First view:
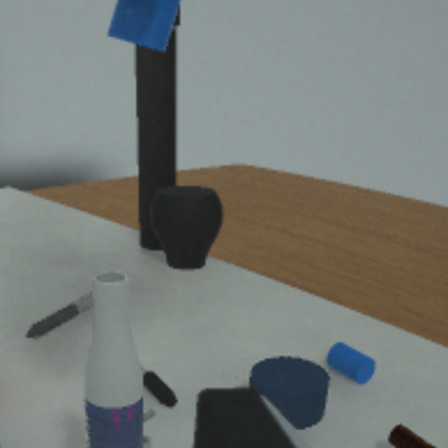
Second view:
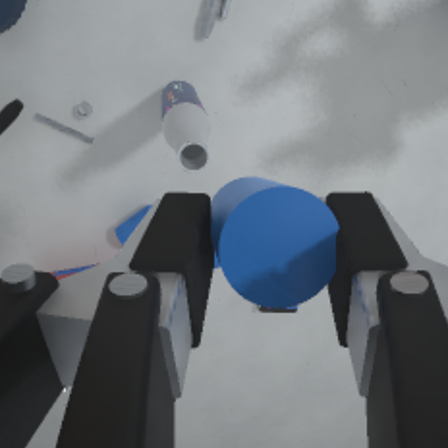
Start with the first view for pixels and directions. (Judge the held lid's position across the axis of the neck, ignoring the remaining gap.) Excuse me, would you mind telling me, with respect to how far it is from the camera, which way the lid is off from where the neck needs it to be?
Too near the camera
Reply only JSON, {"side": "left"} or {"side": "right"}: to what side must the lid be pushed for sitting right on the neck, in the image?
{"side": "left"}
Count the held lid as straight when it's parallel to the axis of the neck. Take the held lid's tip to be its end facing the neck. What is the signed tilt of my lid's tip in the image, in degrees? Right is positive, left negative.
-18°
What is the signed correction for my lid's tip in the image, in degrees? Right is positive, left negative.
18°
